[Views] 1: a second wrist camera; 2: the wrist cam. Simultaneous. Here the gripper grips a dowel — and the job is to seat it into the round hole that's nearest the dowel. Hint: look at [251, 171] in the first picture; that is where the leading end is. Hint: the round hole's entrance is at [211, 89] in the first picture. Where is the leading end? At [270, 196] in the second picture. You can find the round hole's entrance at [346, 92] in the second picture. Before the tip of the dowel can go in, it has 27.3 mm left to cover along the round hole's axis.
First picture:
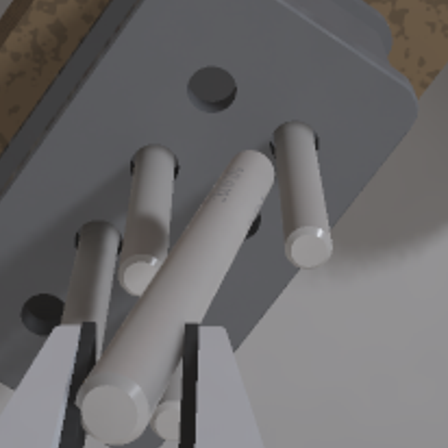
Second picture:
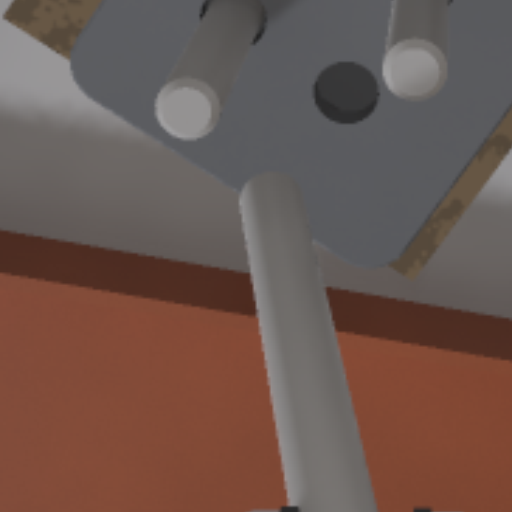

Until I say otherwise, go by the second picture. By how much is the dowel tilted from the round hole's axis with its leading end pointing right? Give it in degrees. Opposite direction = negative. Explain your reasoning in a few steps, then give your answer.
Leading end at [270, 196]
30 mm back along its center line: [311, 399]
If it were straight, that would be at [223, 353]
The difference has a component of 97.4 px right
At about 14.56 px/mm, that's 97.4 / 14.56 = 6.7 mm
Its back end leans asin(6.7 / 30) = 13° that way, so its leading end points left
=> -13
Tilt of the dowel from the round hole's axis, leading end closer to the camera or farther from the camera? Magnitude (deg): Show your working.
Leading end at [270, 196]
30 mm back along its center line: [311, 399]
If it were straight, that would be at [223, 353]
The difference has a component of 30.2 px farther from the camera
At about 13.26 px/mm, that's 30.2 / 13.26 = 2.3 mm
Its back end leans asin(2.3 / 30) = 4° that way, so its leading end points closer to the camera
=> closer, 4 degrees
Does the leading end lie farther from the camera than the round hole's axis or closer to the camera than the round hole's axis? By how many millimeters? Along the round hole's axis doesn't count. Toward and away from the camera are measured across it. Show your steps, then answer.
The second picture: leading end at [270, 196], round hole at [346, 92]
The first picture: leading end at [251, 171], round hole at [211, 89]
Let g be the gap along the axis, d the offset away from the second picture's camera, and s the offset to the right in the second picture
s ≈ -4.4 mm
In the second picture it looks 10.0 mm out along the axis: 0.31 g + 0.95 d + 0.04 s = 10.0
In the first picture it looks 9.1 mm out along the axis: 0.36 g - 0.9 d - 0.22 s = 9.1
Solving: g = 27.2 mm, d = 1.8 mm
=> farther, 1.8 mm
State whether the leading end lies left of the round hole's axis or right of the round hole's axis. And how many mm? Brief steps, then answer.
Leading end at [270, 196], round hole at [346, 92]
Gap along the axis ≈ 27.3 mm
Pushed straight in, it lands at [299, 99]
Its miss has a component of 43.3 px left
Scale that way ≈ 9.93 px/mm
Offset = 43.3 / 9.93 = 4.4 mm
=> left, 4.4 mm
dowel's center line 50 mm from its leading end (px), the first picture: [137, 365]
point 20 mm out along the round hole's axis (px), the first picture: [210, 151]
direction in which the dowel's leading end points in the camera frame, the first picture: [0.18, -0.12, 0.98]
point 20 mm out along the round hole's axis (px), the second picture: [331, 159]
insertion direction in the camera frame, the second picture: [-0.02, -0.25, 0.97]
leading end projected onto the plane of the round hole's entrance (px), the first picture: [247, 84]
